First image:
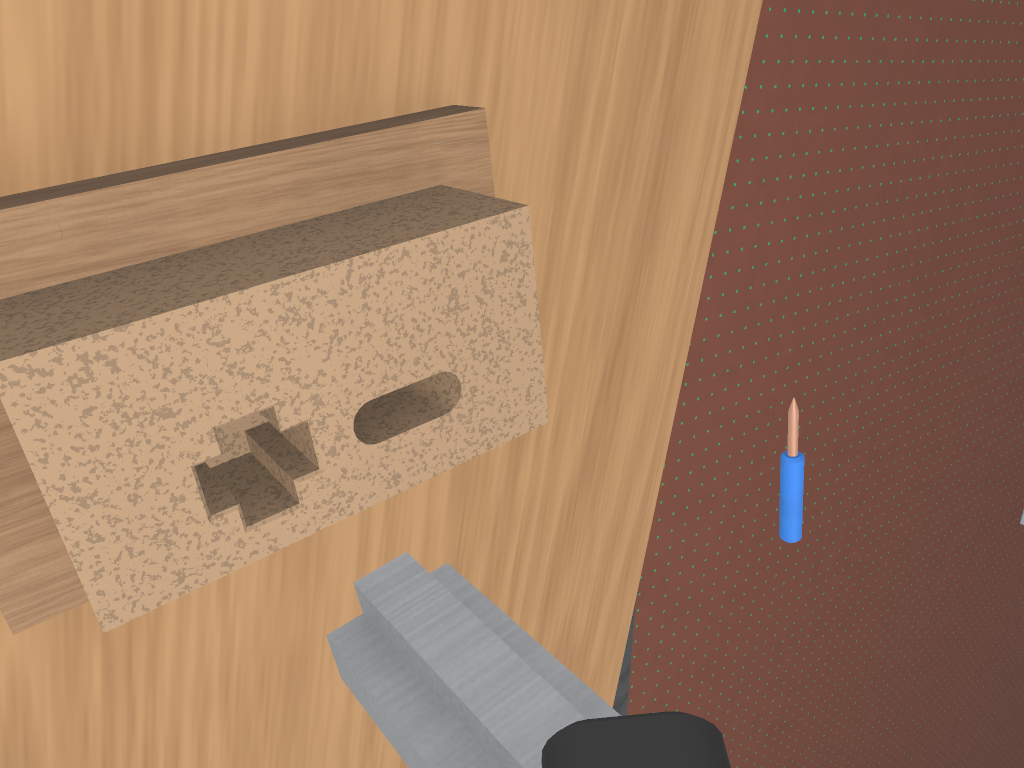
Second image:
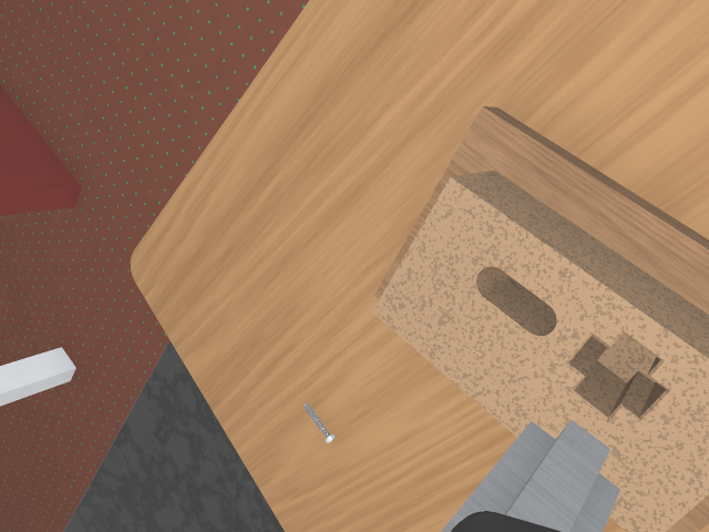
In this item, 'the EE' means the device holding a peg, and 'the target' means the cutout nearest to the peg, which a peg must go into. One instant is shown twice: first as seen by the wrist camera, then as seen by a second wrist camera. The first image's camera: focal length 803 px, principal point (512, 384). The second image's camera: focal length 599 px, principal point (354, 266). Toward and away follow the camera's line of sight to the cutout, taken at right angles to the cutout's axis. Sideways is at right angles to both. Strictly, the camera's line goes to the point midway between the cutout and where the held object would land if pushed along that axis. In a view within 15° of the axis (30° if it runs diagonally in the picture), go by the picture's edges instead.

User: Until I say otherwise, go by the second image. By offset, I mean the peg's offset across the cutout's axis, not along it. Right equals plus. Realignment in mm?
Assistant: -1.0 mm
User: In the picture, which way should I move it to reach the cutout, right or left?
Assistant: left
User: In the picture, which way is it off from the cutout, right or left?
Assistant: right
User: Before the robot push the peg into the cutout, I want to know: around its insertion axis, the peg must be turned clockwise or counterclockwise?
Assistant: Clockwise
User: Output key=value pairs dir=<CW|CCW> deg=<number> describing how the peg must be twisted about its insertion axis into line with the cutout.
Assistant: dir=CW deg=3
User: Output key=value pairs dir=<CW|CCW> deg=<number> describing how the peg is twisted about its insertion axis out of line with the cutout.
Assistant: dir=CCW deg=3
